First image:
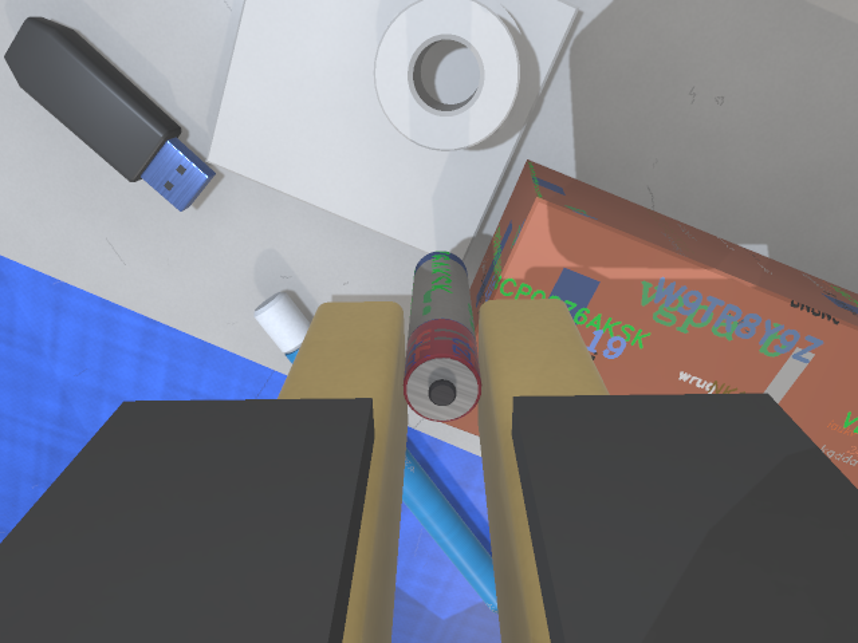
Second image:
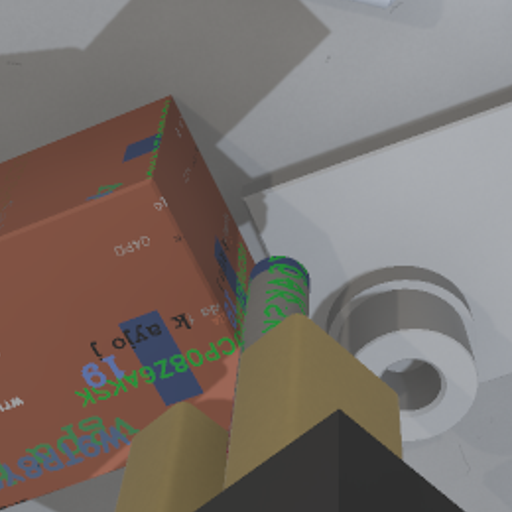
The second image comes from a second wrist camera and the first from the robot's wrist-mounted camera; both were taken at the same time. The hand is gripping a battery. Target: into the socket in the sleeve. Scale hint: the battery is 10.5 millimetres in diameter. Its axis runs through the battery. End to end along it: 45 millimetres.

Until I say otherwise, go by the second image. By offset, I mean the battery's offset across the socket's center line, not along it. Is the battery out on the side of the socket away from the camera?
No
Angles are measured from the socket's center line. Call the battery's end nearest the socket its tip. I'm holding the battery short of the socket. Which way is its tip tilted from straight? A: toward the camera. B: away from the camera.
A
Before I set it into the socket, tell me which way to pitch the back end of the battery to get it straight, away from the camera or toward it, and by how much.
Toward the camera by 3.1°
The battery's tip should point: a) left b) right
a
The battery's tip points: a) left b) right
b
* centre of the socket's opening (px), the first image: [445, 76]
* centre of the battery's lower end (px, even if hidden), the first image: [440, 275]
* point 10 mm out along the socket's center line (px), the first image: [441, 80]
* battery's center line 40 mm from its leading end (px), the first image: [442, 375]
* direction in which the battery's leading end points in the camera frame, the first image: [0.01, -0.41, 0.91]
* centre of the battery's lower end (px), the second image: [279, 280]
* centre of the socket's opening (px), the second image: [410, 388]
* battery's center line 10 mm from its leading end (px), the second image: [276, 314]
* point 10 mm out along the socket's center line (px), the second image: [416, 421]
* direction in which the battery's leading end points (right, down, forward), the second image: [0.01, -0.53, 0.85]
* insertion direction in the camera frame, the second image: [-0.05, -0.48, 0.88]
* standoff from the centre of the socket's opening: 4 mm
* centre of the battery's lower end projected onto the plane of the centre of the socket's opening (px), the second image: [279, 267]
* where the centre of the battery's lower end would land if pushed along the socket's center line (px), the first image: [442, 268]
